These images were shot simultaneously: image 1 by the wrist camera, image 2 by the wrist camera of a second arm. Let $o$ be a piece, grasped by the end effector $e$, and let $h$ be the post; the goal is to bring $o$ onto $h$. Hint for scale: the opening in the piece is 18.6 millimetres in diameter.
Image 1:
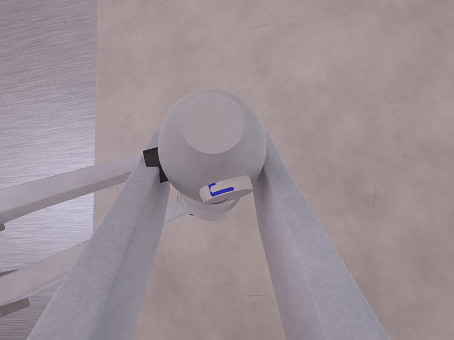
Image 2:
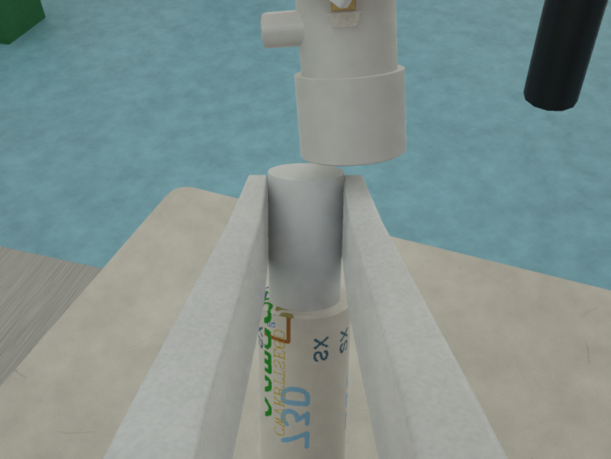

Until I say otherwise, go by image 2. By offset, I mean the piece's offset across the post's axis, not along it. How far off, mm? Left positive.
-10 mm
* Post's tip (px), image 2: (306, 171)
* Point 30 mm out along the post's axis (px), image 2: (308, 32)
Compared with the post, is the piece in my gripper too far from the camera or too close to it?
It's too close to the camera.
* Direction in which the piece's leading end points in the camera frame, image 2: [0.08, 0.93, 0.35]
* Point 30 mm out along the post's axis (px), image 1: (213, 152)
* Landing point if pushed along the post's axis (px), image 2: (352, 174)
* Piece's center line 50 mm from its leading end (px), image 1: (212, 160)
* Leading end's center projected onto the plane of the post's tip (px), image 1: (210, 192)
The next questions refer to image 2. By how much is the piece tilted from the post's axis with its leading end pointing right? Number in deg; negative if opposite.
5
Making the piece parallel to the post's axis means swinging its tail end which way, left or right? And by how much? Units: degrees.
Right, 5°
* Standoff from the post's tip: 5 mm
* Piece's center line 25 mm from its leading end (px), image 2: (347, 33)
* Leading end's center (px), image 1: (211, 191)
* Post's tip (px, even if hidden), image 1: (207, 166)
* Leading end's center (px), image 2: (353, 152)
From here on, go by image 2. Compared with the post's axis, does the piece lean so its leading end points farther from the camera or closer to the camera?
Farther
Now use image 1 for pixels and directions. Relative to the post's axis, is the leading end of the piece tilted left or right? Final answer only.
Right
